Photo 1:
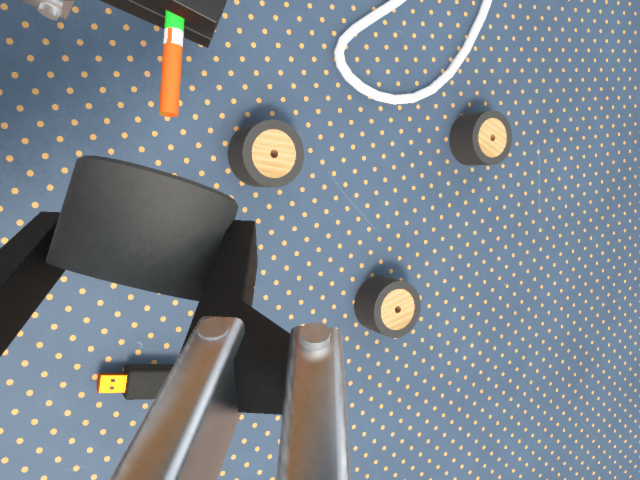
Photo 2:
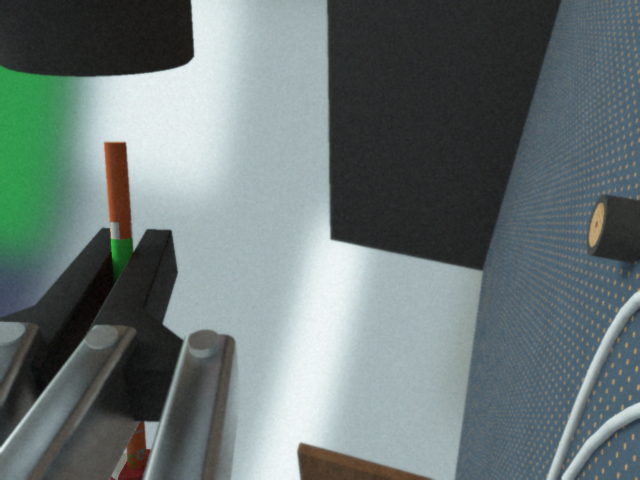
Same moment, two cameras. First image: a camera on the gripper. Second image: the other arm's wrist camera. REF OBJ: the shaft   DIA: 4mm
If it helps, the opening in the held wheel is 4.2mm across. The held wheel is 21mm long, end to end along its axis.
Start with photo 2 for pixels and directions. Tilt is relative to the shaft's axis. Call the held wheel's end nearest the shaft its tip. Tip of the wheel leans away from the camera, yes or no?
Yes
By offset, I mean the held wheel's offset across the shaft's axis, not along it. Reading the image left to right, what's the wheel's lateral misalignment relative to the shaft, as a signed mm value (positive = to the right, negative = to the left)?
-1.6 mm
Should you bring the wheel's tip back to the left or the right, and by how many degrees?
The left, 3°
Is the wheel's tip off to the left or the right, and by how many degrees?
The right, 3°
